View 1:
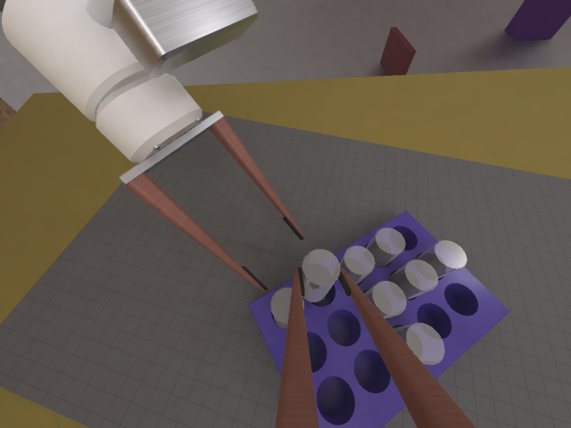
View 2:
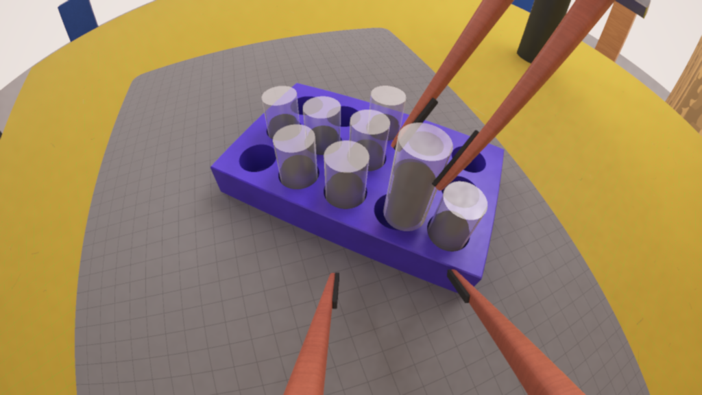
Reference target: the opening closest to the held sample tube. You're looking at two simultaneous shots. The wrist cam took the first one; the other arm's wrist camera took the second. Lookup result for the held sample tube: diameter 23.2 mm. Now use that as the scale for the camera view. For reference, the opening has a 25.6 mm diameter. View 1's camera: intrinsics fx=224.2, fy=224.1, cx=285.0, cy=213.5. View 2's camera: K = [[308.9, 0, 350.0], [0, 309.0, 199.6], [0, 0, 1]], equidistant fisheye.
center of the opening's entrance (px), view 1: x=320, y=290
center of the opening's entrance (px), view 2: x=396, y=210
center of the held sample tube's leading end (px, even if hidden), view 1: x=312, y=287
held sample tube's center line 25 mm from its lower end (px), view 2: x=413, y=183
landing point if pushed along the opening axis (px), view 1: x=312, y=289
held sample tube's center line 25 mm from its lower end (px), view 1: x=316, y=279
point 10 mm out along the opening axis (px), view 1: x=321, y=287
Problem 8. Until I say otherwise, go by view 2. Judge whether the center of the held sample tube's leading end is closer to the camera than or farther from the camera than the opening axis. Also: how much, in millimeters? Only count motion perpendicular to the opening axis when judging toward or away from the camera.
4.7 mm closer
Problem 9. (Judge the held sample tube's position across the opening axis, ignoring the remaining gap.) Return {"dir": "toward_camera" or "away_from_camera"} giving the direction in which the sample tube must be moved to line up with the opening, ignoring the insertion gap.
{"dir": "away_from_camera"}
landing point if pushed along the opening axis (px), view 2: x=402, y=219
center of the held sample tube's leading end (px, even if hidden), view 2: x=404, y=213
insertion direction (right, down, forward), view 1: [0.00, 0.52, 0.85]
